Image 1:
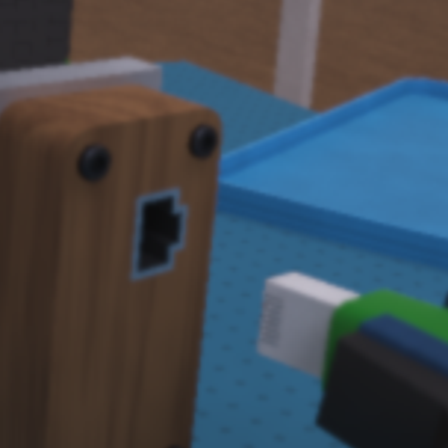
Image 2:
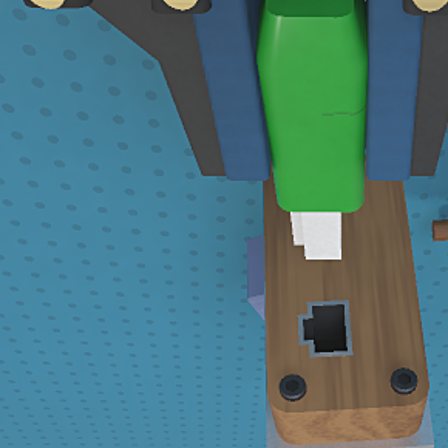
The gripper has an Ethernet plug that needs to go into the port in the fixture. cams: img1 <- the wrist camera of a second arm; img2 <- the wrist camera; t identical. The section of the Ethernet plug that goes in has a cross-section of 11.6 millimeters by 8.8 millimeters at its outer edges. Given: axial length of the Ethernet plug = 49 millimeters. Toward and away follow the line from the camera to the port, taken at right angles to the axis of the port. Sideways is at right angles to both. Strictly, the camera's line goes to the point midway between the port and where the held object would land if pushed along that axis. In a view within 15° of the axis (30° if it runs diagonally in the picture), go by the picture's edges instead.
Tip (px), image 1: [274, 311]
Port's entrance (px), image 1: [155, 234]
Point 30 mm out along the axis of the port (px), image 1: [296, 294]
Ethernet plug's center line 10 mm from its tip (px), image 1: [326, 331]
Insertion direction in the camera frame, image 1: [-0.70, -0.13, 0.70]
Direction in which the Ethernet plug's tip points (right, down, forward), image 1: [-0.70, -0.09, 0.71]
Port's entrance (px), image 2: [329, 328]
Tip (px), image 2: [323, 235]
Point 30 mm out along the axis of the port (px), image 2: [324, 240]
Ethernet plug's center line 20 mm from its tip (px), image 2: [319, 157]
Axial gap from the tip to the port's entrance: 26.4 mm
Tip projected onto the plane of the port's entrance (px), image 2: [328, 312]
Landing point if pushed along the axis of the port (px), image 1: [153, 257]
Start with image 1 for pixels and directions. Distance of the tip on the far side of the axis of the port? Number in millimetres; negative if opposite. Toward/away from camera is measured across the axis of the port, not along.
2.0
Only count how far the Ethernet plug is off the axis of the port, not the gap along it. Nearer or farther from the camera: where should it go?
nearer
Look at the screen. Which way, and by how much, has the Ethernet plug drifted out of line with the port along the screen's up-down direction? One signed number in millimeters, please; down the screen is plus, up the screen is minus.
+3.7 mm
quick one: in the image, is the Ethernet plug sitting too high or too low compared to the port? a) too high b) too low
b
